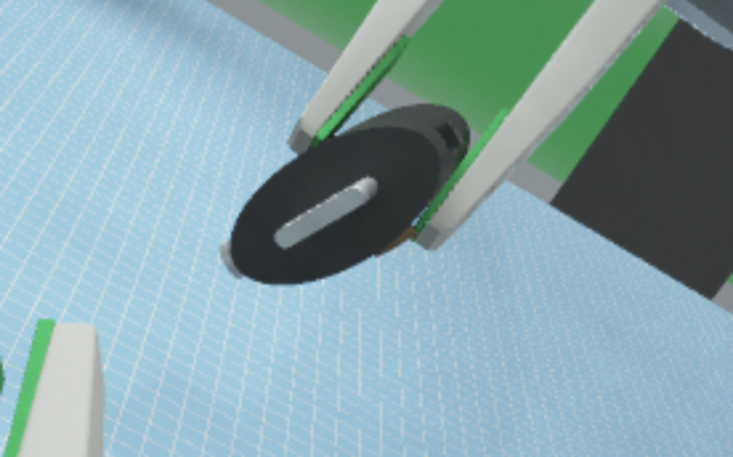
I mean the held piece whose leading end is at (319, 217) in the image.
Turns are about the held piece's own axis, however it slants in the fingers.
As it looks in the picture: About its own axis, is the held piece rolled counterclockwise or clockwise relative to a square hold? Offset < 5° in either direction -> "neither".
clockwise
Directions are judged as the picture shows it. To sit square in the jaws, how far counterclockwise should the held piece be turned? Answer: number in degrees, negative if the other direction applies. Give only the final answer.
23
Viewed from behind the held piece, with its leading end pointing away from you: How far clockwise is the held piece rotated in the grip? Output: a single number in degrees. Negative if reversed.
-23
